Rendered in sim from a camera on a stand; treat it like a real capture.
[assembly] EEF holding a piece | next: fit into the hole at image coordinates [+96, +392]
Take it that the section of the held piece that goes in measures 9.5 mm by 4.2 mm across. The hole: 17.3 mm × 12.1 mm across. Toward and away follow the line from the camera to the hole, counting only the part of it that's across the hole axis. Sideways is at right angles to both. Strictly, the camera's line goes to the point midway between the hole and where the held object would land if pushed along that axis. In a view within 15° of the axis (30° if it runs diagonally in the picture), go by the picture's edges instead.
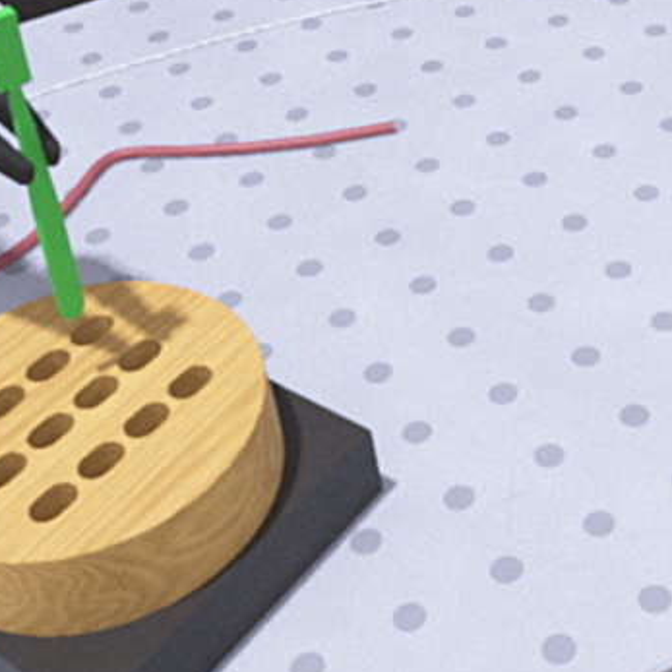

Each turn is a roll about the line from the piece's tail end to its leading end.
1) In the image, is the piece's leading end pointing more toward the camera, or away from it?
Away
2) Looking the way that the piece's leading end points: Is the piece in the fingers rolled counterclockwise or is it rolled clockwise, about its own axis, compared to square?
Clockwise
